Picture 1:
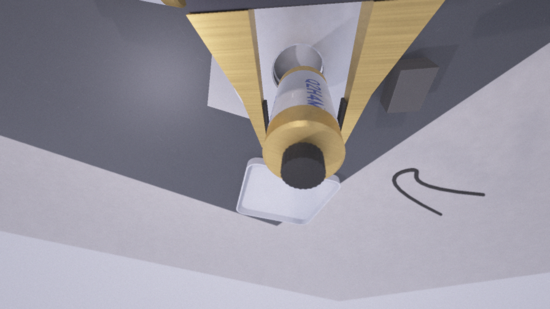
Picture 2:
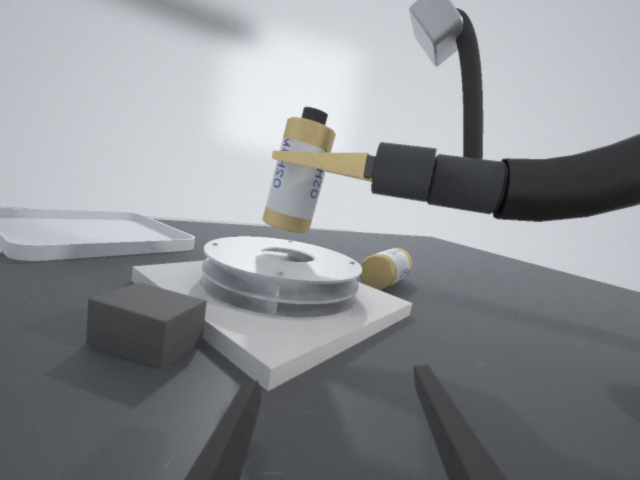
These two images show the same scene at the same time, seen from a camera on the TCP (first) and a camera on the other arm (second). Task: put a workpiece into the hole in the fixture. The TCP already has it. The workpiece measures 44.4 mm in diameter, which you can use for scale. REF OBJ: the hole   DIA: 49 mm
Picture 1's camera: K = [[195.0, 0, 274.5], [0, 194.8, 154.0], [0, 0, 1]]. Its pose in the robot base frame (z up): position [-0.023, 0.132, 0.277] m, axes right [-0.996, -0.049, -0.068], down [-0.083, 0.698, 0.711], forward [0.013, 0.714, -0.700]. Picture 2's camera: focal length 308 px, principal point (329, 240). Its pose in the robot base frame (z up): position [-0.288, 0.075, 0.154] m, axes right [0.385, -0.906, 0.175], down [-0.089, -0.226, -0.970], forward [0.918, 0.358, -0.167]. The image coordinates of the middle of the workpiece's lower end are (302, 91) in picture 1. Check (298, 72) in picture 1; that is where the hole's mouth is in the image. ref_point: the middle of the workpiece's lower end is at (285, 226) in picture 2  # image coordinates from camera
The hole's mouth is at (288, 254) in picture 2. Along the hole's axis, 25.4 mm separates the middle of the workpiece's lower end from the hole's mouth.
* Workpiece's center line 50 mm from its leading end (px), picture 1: (302, 118)
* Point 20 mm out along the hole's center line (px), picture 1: (298, 82)
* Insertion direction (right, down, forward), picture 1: [0.07, -0.71, 0.70]
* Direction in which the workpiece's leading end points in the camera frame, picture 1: [0.10, -0.64, 0.76]
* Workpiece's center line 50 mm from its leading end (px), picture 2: (299, 174)
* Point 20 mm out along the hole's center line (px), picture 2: (291, 233)
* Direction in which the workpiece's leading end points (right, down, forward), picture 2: [-0.28, 0.95, 0.16]
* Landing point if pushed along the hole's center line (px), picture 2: (281, 253)
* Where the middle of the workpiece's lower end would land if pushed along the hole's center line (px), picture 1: (301, 78)
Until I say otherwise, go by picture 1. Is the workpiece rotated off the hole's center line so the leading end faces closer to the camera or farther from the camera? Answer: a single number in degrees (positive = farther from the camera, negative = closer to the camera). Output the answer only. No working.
5.8
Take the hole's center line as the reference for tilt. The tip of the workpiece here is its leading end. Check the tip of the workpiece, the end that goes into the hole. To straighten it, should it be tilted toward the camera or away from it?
Toward the camera
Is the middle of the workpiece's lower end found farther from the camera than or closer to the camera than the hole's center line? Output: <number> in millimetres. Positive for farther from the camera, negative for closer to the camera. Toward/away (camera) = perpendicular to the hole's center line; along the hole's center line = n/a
6.3
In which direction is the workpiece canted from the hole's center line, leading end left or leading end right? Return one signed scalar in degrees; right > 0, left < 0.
1.3
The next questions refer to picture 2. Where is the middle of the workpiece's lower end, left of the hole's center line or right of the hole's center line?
Left
